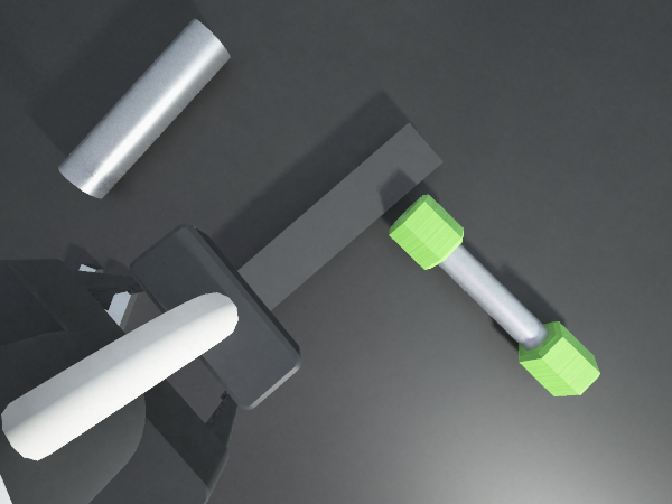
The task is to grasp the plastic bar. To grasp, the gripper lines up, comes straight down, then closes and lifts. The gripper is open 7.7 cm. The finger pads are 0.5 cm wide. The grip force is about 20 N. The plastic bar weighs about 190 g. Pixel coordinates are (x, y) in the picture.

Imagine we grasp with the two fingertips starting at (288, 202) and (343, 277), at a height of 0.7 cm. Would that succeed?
Yes.
